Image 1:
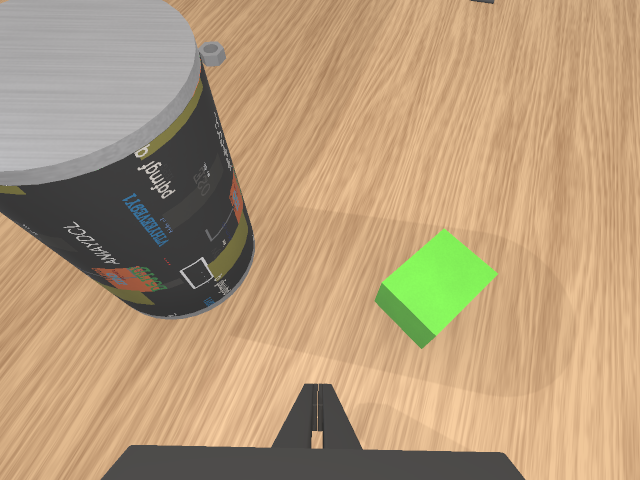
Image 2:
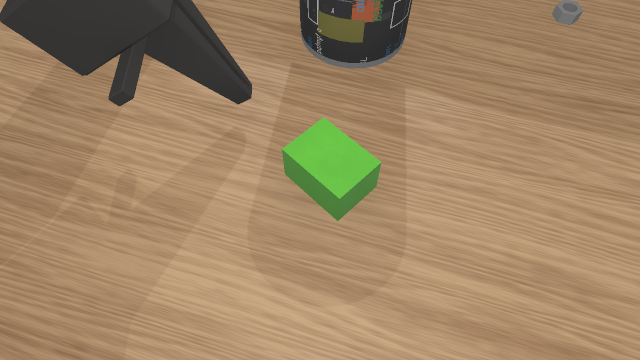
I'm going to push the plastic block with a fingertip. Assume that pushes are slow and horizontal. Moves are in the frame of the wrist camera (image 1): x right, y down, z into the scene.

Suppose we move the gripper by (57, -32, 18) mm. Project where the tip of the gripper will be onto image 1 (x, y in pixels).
(445, 306)

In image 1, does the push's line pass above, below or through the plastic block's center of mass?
Below it

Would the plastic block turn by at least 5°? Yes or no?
Yes
